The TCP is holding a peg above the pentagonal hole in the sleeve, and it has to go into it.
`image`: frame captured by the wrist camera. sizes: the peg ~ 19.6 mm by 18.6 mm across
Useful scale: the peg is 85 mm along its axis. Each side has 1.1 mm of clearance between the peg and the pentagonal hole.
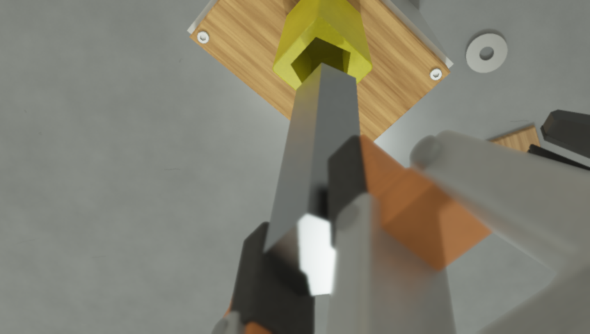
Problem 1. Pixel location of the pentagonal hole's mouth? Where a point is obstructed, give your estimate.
(322, 67)

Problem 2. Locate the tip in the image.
(327, 92)

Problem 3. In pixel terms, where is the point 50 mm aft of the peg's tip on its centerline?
(323, 168)

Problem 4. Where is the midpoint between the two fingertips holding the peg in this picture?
(321, 210)

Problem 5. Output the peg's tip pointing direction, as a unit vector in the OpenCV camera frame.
[0.08, -0.50, 0.86]

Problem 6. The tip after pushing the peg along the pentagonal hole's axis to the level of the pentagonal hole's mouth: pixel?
(327, 70)

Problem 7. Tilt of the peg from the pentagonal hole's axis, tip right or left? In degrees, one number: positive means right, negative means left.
1
